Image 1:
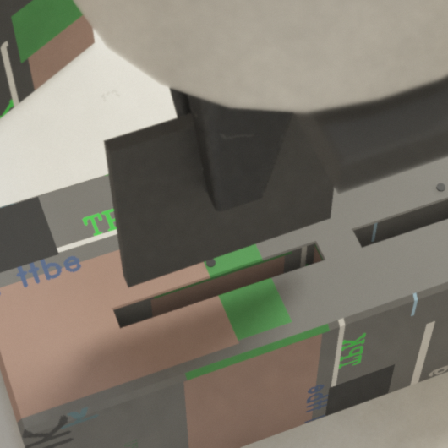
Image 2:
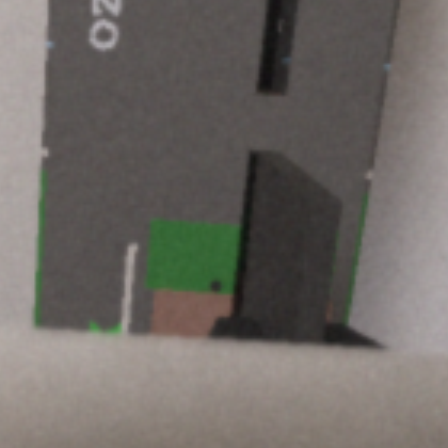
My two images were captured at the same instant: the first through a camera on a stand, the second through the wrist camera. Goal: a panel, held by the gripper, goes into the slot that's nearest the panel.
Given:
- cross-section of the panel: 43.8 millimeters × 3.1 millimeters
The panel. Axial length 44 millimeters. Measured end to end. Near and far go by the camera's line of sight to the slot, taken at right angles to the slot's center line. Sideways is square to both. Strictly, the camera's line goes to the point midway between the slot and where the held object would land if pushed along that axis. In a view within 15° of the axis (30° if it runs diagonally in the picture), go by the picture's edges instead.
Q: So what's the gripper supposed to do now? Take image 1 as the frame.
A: Move the panel 1.9 mm left and 1.5 mm to the near side. Then slide it straight in.
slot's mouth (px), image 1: (219, 284)
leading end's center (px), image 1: (228, 246)
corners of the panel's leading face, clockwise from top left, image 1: (123, 276), (324, 207), (330, 218), (128, 288)
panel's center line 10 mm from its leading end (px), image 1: (228, 219)
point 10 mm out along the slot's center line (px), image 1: (219, 258)
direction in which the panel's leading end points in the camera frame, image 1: [-0.02, 0.56, 0.83]
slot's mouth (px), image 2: (248, 288)
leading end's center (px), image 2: (253, 293)
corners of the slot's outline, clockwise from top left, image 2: (250, 151), (279, 153), (245, 412), (219, 410)
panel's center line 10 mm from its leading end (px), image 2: (261, 311)
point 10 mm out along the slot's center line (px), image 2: (255, 304)
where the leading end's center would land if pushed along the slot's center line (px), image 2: (244, 274)
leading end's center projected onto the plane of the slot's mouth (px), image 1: (228, 277)
